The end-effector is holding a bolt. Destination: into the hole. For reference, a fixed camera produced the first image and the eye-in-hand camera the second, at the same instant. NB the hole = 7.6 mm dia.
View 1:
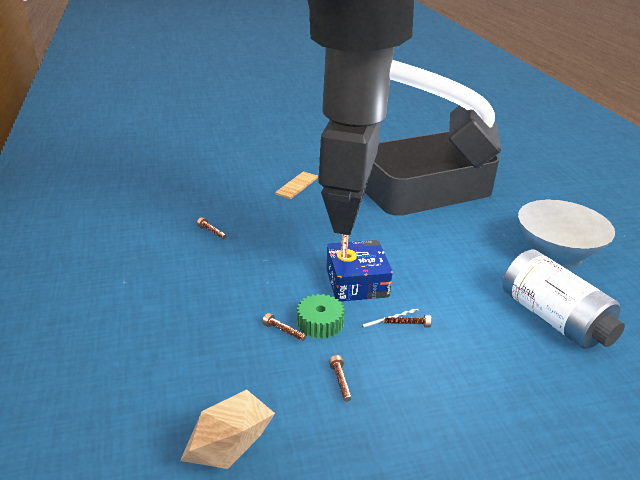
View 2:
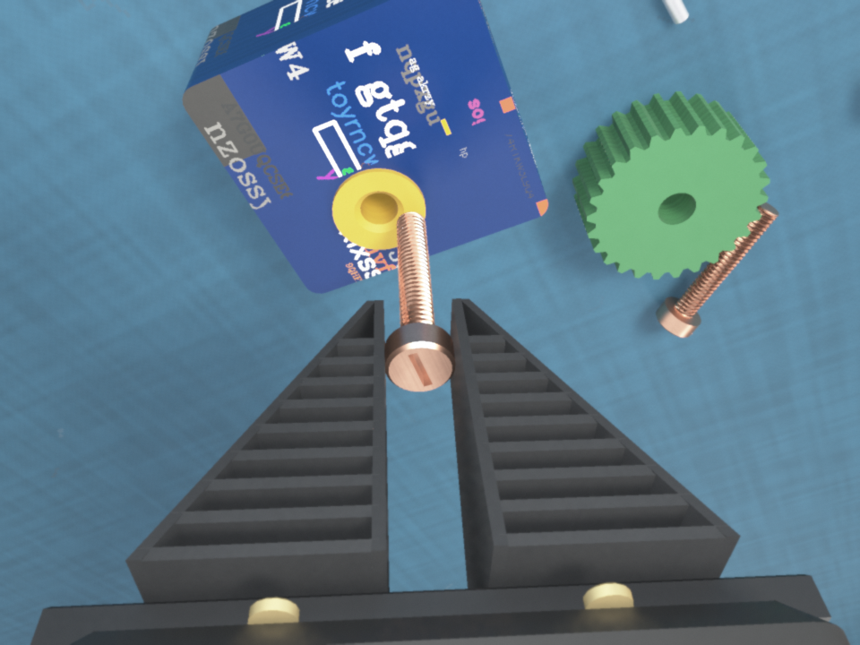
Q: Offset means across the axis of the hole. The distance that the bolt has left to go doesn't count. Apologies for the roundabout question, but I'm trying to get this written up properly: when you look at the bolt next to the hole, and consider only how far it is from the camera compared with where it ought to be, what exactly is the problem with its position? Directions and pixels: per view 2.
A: It's too far from the camera
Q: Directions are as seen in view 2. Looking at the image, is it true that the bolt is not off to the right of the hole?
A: No
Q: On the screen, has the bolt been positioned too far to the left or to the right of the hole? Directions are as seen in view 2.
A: It has been positioned too far to the right.
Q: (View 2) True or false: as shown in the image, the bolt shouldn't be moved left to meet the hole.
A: False
